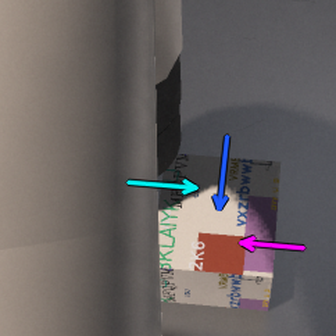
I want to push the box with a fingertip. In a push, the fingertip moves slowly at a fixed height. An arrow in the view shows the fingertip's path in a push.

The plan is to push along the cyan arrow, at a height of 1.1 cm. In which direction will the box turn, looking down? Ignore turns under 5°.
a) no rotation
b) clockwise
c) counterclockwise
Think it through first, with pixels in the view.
The push goes from (128, 182) to (195, 187).
In the view, it goes mostly right.
The center of mass is at (216, 231). Projected to the push's height, it's at (216, 239).
The push's line passes above the center of mass.
Pushing right, above the center of mass, turns it clockwise.
Answer: b
